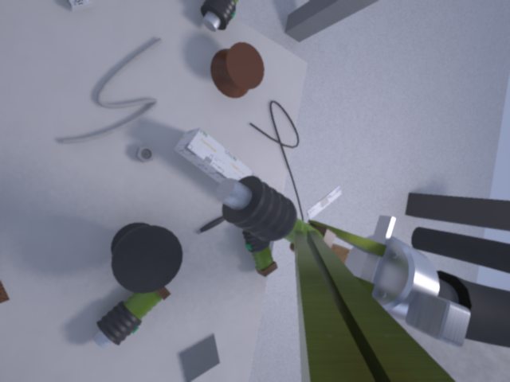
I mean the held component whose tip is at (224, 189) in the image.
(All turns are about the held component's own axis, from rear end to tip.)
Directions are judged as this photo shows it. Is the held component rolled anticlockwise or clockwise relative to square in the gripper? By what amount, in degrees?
1 deg anticlockwise
